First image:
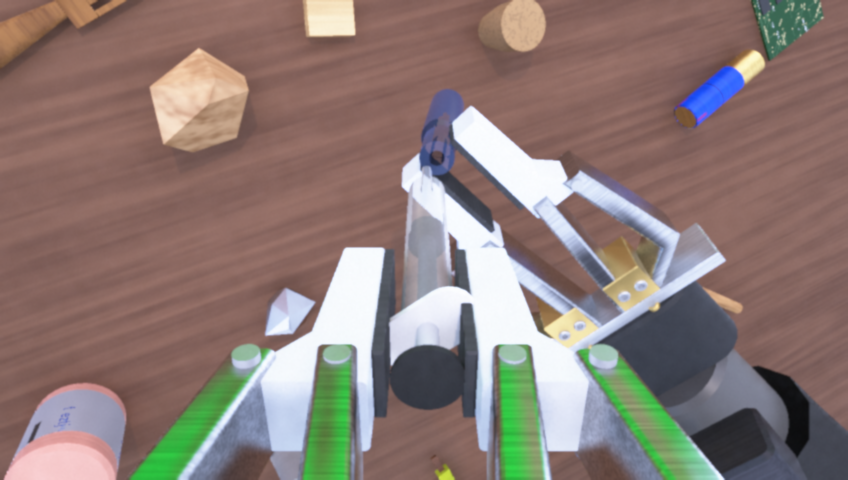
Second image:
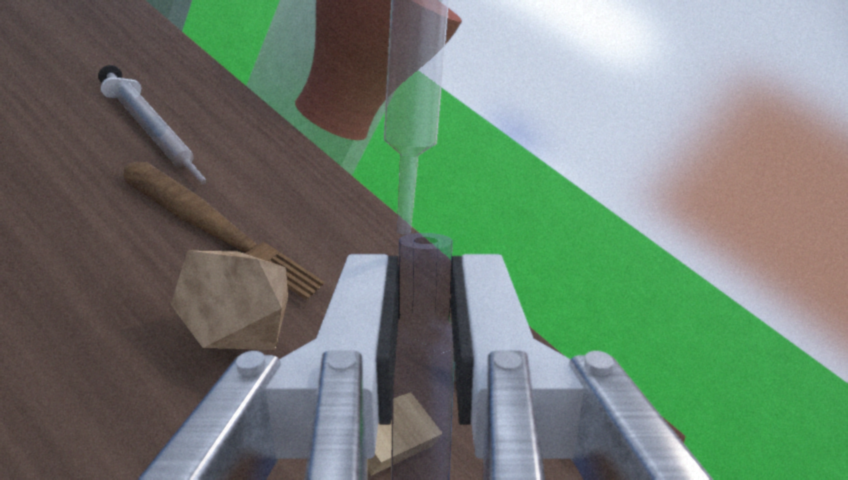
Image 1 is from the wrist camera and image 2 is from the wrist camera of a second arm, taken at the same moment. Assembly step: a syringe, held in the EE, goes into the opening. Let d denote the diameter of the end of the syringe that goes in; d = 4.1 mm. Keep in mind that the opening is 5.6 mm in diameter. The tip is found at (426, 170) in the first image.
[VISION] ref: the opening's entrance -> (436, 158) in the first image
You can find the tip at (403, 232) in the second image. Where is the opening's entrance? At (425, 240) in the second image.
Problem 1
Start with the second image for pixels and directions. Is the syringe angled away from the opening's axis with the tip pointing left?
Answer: yes
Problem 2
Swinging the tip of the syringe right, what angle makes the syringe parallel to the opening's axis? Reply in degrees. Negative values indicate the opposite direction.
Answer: 3
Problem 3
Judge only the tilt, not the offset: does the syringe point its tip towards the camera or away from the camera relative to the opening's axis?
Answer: away
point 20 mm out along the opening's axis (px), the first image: (432, 178)
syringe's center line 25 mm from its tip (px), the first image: (426, 197)
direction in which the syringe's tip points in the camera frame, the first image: [0.00, -0.44, 0.90]
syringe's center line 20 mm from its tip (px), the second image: (409, 146)
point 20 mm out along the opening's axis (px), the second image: (427, 154)
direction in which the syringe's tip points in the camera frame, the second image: [-0.08, 0.94, 0.35]
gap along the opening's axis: 2 mm
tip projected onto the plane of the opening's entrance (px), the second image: (403, 240)
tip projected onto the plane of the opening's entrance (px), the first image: (427, 168)
